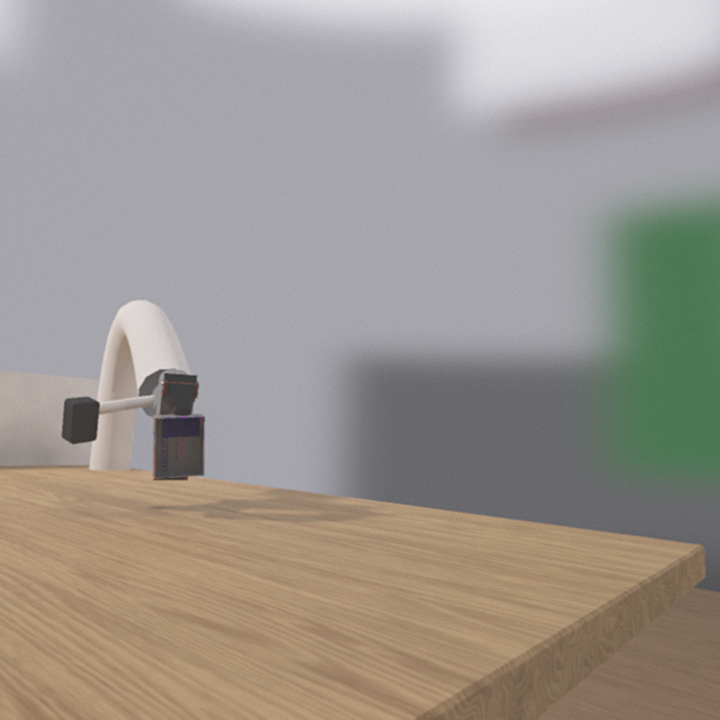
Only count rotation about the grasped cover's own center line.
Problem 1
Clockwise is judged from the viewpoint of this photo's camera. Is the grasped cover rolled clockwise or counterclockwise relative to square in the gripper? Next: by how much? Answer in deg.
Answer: Counterclockwise, 4°

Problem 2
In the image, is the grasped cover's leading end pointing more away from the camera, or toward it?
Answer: Toward
